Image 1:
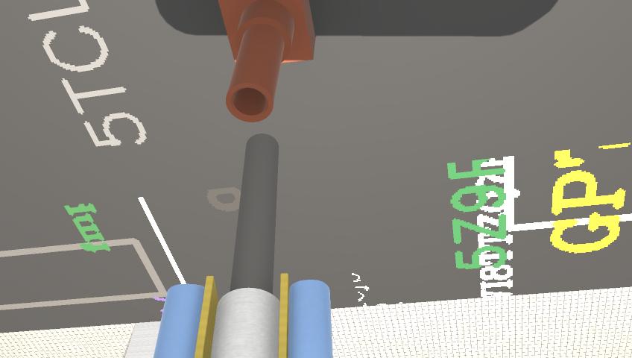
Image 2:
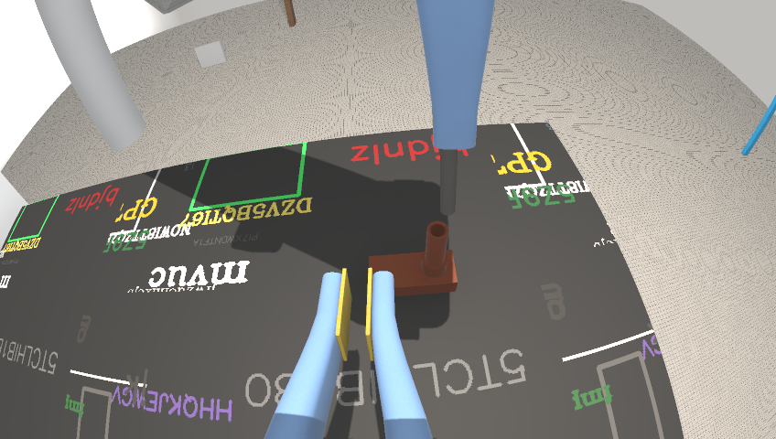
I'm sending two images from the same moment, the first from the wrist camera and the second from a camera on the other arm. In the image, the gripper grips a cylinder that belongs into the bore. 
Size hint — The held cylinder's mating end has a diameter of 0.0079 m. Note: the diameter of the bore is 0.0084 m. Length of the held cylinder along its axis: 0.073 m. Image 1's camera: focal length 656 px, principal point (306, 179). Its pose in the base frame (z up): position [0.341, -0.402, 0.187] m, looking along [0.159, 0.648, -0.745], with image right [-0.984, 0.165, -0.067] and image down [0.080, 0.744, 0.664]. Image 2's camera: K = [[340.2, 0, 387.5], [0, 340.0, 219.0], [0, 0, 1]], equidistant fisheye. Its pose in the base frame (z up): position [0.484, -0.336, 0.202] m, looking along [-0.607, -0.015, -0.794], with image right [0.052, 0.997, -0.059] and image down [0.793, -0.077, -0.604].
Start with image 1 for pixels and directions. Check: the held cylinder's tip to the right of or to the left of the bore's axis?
Right

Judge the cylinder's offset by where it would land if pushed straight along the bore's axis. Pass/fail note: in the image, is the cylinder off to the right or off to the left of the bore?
Off to the right

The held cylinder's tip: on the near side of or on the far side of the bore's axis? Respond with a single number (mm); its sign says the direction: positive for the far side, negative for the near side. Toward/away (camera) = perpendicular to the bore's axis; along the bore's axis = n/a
+3.2

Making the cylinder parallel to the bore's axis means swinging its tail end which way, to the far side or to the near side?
Far side

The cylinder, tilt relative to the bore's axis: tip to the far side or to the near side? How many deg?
Far side, 4°

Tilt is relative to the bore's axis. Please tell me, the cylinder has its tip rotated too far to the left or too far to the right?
Too far to the left.

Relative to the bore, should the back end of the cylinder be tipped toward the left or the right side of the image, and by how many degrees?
Toward the left side, 4 degrees
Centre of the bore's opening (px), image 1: (249, 103)
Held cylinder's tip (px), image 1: (262, 147)
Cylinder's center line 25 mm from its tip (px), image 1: (257, 216)
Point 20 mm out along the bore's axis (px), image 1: (237, 153)
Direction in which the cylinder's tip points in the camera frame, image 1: [-0.01, -0.62, 0.78]
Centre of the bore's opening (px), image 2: (437, 229)
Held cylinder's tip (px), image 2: (447, 209)
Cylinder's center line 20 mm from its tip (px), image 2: (448, 180)
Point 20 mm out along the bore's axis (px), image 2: (440, 206)
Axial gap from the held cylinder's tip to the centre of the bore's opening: 12.0 mm
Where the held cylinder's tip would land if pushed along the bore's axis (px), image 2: (445, 223)
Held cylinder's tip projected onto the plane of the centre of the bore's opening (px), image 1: (268, 117)

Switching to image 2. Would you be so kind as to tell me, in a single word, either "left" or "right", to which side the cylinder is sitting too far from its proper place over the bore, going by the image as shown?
right
